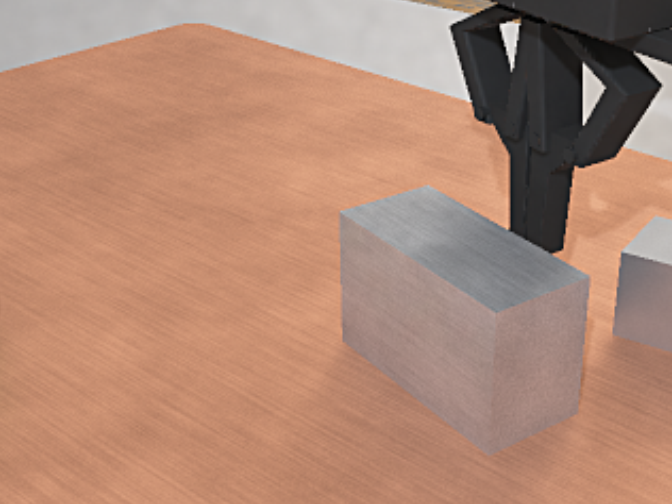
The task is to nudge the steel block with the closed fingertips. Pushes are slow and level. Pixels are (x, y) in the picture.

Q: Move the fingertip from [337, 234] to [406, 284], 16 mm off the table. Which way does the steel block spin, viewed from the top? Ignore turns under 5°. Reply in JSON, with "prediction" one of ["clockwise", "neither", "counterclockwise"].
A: {"prediction": "neither"}
